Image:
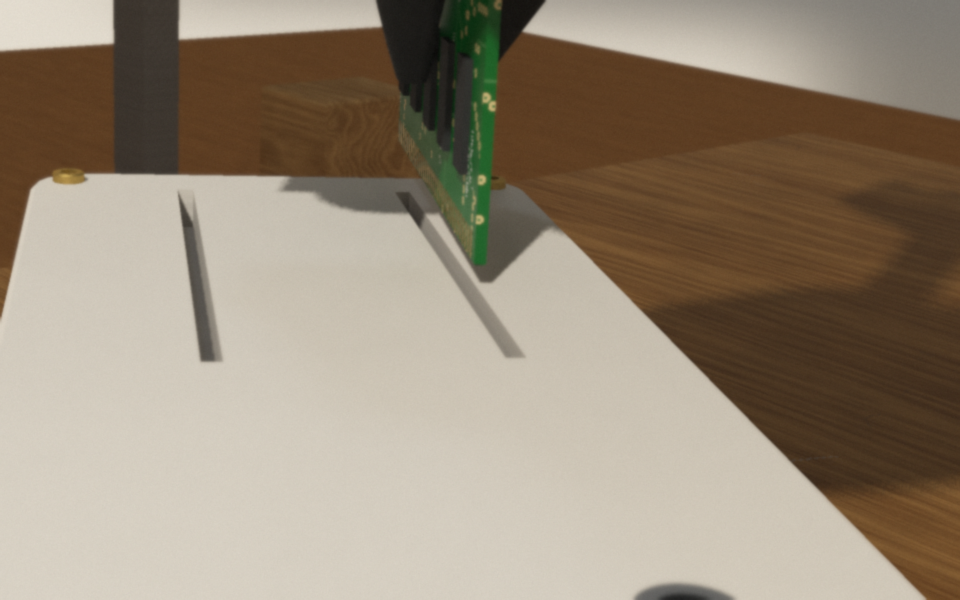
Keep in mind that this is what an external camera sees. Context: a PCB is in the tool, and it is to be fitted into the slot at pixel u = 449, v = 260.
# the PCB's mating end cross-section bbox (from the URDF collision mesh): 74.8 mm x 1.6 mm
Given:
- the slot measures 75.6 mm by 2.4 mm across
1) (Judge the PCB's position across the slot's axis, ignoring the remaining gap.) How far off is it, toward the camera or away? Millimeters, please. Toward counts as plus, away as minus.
-24.4 mm
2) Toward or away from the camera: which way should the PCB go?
Toward the camera
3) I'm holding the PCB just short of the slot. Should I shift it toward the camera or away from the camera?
I should shift it toward the camera.
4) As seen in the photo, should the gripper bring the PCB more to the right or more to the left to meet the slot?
It should bring it more to the right.
